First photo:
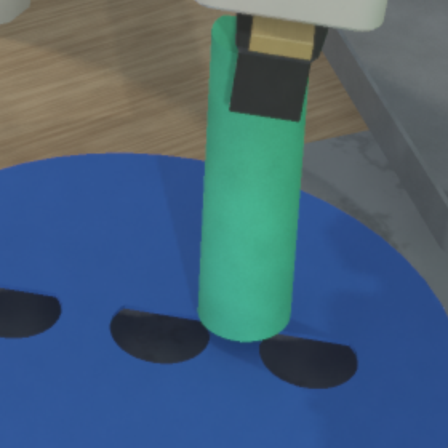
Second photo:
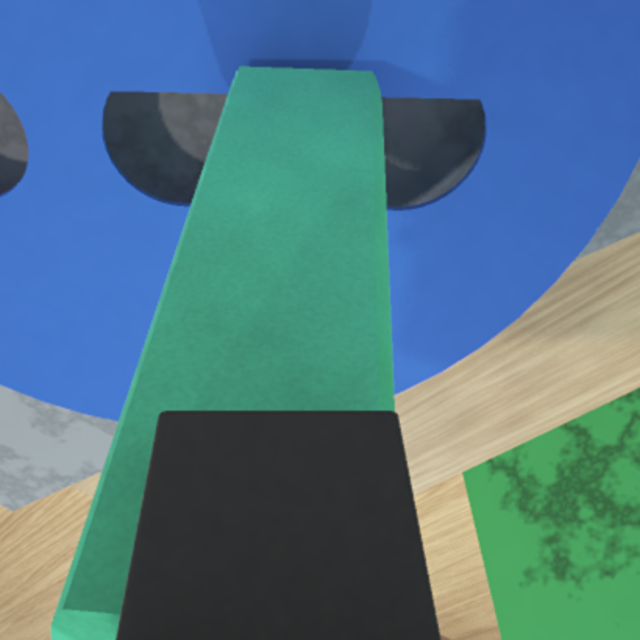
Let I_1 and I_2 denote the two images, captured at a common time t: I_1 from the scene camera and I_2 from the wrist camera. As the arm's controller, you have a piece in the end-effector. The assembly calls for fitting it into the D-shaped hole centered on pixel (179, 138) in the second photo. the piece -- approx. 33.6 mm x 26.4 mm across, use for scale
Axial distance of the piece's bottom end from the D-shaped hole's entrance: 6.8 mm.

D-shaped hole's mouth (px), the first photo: (160, 330)
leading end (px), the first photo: (244, 311)
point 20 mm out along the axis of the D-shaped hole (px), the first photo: (166, 285)
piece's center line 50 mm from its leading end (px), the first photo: (251, 197)
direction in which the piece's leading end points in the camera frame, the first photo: [-0.06, 0.89, 0.45]
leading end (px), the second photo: (304, 113)
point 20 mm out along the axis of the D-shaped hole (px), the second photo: (169, 183)
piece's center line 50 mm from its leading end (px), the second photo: (285, 249)
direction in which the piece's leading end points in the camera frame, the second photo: [0.09, -0.73, 0.68]
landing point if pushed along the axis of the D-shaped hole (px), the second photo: (303, 100)
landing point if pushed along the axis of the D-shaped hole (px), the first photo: (241, 325)

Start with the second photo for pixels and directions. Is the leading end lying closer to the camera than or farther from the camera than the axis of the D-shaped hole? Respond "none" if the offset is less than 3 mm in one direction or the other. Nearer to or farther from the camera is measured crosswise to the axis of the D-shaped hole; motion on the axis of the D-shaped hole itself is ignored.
closer

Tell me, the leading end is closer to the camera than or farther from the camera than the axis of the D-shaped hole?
closer

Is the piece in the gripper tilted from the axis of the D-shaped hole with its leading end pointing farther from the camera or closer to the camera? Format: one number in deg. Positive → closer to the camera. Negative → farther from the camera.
1

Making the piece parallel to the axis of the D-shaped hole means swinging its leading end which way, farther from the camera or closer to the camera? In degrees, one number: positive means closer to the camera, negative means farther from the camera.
-1

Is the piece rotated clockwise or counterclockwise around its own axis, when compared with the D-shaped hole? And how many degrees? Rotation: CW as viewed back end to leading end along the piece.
counterclockwise, 1°
